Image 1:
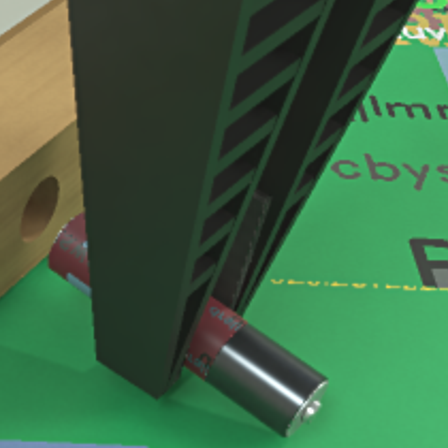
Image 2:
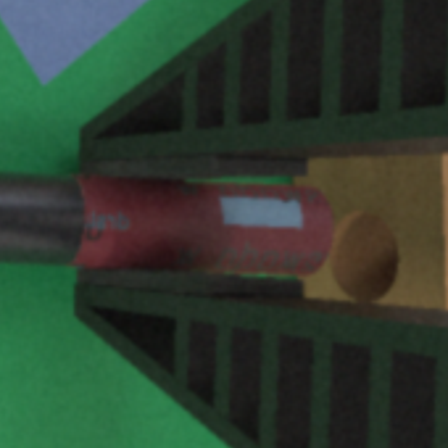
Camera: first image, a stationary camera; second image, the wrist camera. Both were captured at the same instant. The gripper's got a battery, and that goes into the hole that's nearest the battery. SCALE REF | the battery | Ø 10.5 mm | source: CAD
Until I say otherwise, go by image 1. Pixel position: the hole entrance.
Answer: (40, 209)

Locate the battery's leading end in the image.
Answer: (68, 239)

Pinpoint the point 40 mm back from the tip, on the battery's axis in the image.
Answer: (284, 393)

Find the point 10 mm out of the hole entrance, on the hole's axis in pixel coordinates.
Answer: (95, 234)

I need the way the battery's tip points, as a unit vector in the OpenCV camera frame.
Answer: [-0.75, -0.58, 0.32]

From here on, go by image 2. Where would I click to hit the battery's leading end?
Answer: (309, 231)

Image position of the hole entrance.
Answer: (363, 256)

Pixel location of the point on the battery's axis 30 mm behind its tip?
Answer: (66, 220)

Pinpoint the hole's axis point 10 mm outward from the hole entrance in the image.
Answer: (293, 261)

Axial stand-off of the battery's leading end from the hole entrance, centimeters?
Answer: 0.74 cm

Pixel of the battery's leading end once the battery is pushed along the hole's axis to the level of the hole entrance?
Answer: (361, 228)

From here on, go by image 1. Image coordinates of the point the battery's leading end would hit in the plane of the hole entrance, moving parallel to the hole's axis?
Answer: (27, 221)

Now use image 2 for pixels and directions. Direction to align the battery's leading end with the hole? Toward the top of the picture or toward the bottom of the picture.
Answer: down

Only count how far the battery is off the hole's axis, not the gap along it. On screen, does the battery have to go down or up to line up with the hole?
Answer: Down

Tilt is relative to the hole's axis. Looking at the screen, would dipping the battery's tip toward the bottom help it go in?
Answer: No

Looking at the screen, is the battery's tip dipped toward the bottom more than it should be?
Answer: Yes

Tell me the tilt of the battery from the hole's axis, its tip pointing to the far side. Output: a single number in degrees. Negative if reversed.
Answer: -9

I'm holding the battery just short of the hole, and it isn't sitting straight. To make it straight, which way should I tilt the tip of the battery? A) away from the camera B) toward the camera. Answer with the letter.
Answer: A
